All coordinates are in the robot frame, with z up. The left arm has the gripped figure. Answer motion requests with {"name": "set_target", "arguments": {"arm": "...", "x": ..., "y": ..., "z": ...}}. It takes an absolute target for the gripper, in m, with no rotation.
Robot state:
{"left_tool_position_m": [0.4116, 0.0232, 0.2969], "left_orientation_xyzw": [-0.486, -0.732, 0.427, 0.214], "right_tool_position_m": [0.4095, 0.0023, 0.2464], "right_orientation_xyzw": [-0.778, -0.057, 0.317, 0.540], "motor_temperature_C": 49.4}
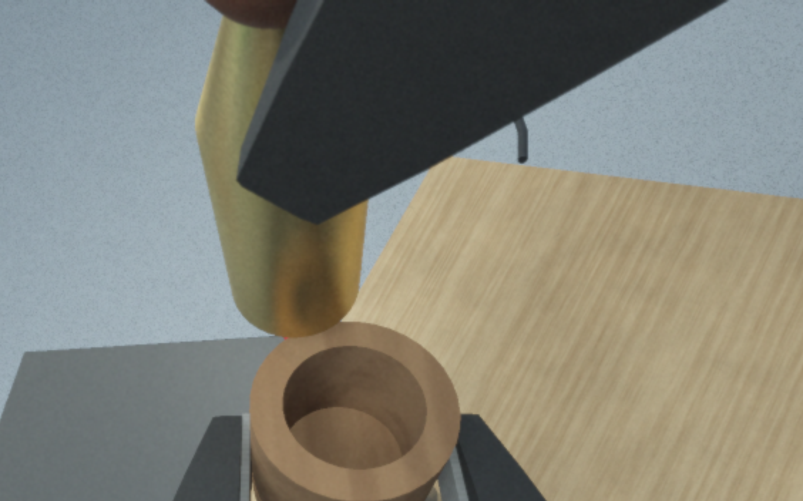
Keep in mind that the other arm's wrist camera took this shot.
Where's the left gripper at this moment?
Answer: [0.4116, 0.0232, 0.2969]

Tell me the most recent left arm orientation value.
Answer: [-0.486, -0.732, 0.427, 0.214]
